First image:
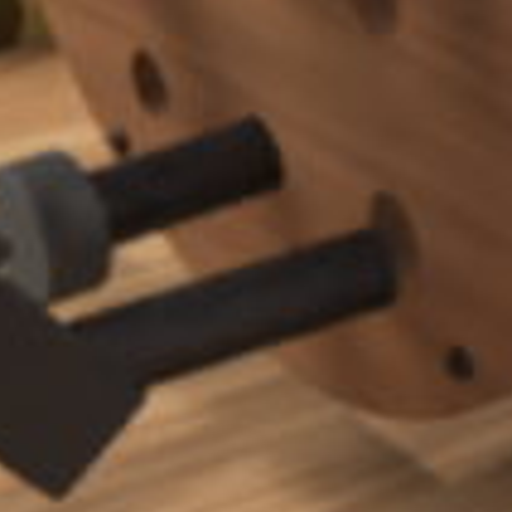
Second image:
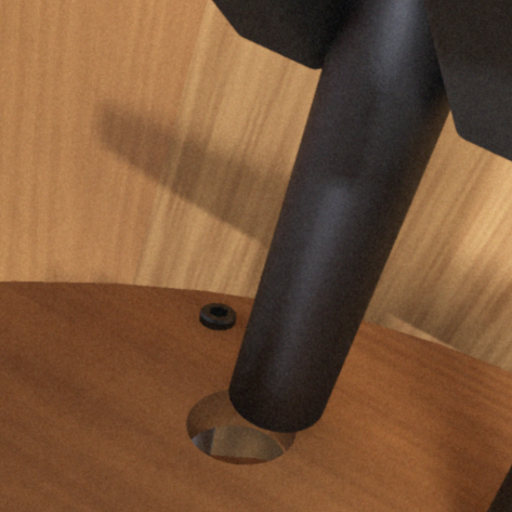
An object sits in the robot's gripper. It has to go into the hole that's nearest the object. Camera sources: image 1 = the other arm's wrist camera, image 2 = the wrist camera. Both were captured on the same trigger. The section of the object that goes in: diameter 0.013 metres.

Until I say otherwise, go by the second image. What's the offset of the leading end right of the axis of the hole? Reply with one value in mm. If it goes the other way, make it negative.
3.6

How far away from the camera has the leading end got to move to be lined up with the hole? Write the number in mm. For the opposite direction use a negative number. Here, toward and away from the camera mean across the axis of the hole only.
-4.1

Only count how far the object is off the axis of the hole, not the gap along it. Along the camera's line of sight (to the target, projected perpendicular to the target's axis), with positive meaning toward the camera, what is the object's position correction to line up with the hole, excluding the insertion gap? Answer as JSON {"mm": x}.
{"mm": 4.1}

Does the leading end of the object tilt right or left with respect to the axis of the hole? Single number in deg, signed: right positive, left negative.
-4

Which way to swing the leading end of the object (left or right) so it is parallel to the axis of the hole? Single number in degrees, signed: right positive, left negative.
4

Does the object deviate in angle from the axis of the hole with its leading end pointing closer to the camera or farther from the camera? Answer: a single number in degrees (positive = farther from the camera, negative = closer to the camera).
3
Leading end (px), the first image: x=378, y=266
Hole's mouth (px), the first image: x=393, y=233
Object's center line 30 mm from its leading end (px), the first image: x=189, y=328
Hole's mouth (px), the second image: x=243, y=424
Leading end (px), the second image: x=278, y=395
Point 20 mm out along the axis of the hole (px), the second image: x=269, y=300
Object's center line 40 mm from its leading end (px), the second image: x=373, y=128
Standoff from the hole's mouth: 2.4 mm
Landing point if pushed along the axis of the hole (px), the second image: x=275, y=408
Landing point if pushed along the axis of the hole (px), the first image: x=391, y=260
